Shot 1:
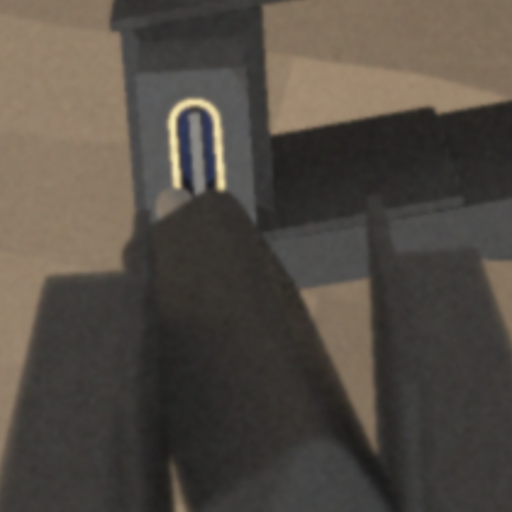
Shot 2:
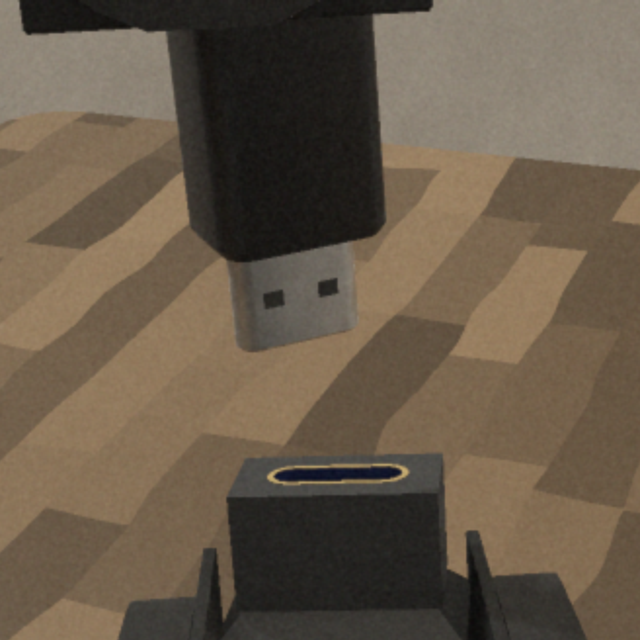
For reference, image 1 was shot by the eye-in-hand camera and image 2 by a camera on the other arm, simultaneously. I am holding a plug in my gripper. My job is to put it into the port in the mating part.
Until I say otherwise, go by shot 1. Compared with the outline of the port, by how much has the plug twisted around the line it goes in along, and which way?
Anticlockwise, 28°.
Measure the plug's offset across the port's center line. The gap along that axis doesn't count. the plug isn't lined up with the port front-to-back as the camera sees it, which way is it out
back, away from the camera
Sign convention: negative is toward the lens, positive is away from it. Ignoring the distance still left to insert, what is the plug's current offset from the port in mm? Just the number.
2.0
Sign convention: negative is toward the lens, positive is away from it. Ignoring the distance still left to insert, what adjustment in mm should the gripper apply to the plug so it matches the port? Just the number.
-2.0
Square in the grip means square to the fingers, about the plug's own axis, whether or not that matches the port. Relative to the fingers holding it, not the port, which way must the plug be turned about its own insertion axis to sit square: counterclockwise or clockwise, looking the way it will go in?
Clockwise
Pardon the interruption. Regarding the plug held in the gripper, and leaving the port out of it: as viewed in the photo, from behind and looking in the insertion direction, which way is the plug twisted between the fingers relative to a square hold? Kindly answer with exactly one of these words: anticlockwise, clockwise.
anticlockwise
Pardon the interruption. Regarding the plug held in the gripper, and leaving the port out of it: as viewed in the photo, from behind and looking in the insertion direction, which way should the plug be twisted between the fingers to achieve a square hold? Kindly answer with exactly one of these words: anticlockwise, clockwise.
clockwise
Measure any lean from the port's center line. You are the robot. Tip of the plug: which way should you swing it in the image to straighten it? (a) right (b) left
a
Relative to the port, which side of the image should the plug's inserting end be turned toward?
Right
